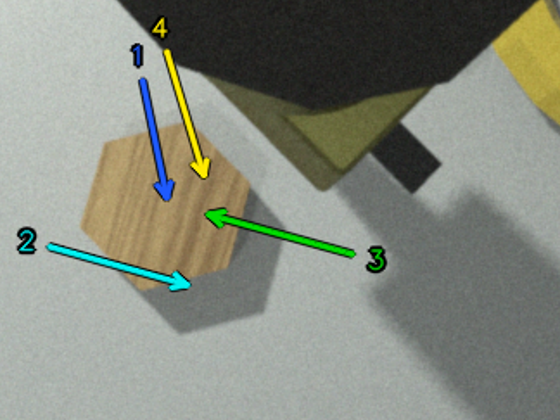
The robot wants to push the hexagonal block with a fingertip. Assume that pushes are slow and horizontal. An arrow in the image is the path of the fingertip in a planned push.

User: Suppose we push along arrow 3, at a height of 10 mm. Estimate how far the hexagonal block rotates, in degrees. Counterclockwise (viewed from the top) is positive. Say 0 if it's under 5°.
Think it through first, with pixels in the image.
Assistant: The push goes from [352, 254] to [209, 214].
In the image, it goes mostly left.
The center of mass is at [167, 206].
The push's line passes through the center of mass.
Pushing left, through the center of mass, slides it with almost no turn.
Answer: 0
